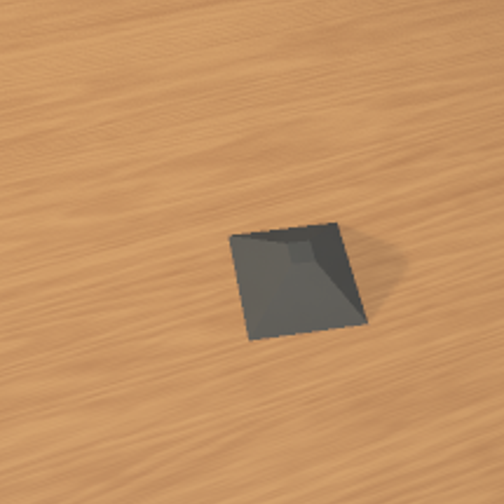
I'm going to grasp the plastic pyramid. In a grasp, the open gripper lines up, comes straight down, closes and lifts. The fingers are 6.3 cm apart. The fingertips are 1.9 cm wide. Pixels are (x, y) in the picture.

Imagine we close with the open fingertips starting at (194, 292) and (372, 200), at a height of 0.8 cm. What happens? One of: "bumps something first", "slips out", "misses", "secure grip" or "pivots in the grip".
slips out
